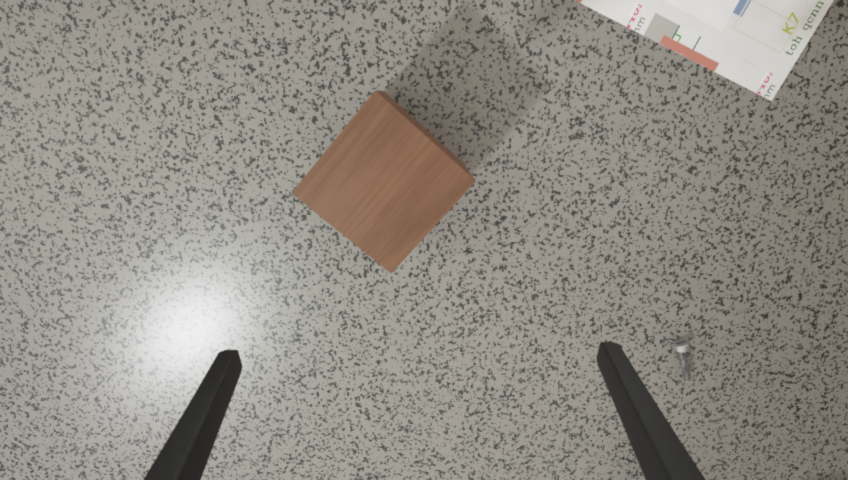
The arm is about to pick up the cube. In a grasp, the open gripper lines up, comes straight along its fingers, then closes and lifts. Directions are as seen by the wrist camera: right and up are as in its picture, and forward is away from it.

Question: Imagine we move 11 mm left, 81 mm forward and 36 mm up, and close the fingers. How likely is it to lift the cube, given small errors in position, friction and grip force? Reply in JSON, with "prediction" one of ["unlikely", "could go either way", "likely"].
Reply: {"prediction": "unlikely"}

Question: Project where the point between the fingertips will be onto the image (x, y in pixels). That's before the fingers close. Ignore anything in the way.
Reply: [394, 223]

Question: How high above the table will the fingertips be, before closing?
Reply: 36 mm
